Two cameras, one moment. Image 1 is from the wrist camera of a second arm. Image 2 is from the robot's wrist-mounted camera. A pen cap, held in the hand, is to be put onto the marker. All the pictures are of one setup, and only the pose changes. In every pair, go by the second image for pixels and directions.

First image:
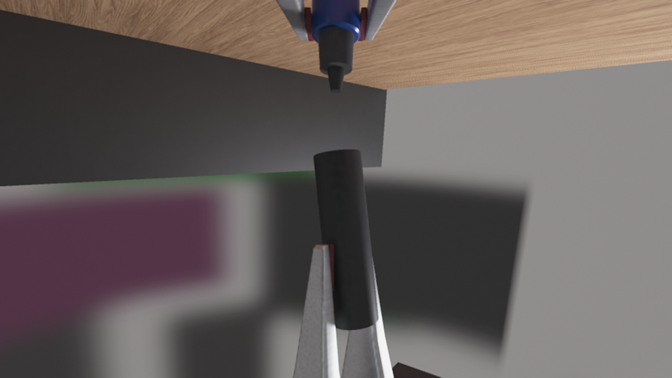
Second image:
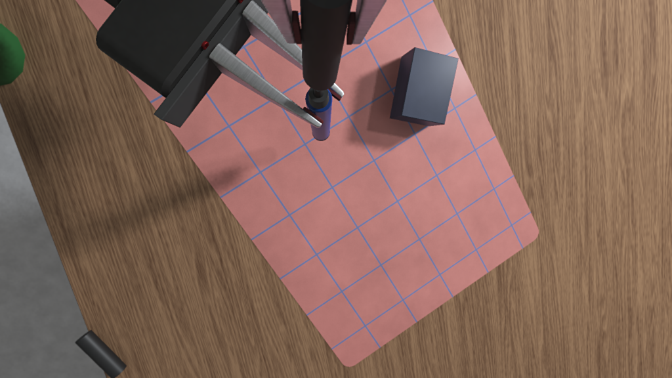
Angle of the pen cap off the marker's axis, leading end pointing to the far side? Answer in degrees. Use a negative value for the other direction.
-4.8

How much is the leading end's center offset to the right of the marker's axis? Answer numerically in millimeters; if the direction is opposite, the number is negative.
1.3

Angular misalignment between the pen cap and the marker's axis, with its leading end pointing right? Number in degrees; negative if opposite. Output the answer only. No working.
-3.5

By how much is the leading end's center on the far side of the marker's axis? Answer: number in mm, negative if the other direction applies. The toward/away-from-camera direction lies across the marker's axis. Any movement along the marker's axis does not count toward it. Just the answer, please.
-0.7
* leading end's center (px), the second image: (319, 74)
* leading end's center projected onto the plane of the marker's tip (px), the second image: (320, 89)

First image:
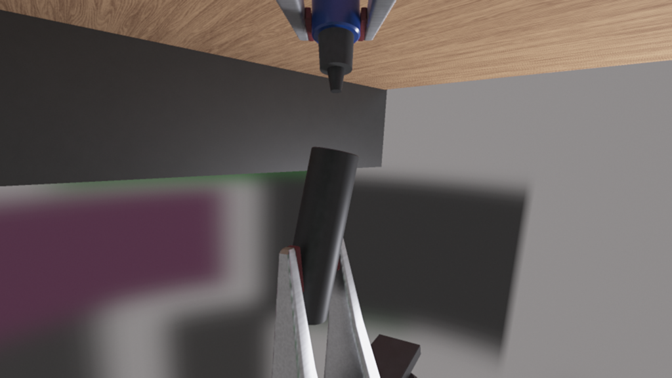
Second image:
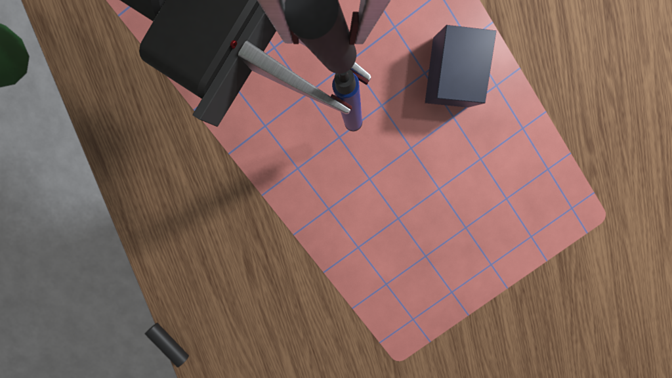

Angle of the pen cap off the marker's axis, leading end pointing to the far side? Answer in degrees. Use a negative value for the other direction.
10.4

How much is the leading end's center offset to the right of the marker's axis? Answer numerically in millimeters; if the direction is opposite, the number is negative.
-0.1

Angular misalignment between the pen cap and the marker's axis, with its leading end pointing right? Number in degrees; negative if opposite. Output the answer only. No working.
5.4

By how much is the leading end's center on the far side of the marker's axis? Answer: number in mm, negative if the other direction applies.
-0.2
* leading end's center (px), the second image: (339, 55)
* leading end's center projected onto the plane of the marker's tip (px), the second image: (342, 72)
